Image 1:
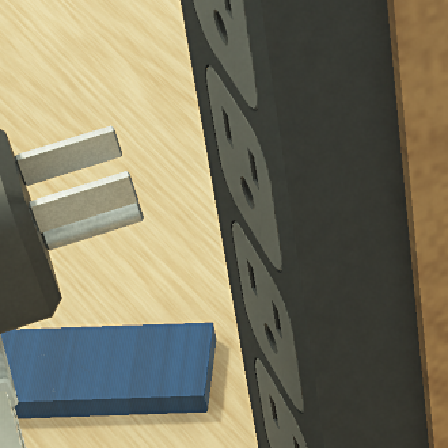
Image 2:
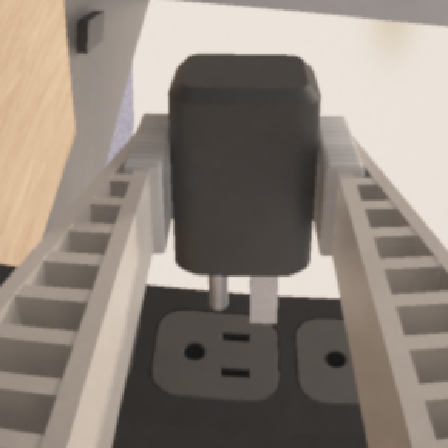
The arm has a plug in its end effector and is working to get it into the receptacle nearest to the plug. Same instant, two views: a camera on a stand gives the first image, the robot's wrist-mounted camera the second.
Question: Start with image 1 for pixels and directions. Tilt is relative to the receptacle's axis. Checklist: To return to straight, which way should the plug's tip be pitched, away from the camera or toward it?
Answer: The tip should be pitched 8° away from the camera.
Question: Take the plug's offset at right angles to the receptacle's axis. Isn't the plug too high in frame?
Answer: Yes
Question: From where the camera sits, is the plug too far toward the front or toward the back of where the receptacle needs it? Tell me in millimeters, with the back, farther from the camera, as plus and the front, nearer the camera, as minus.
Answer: -3.4 mm
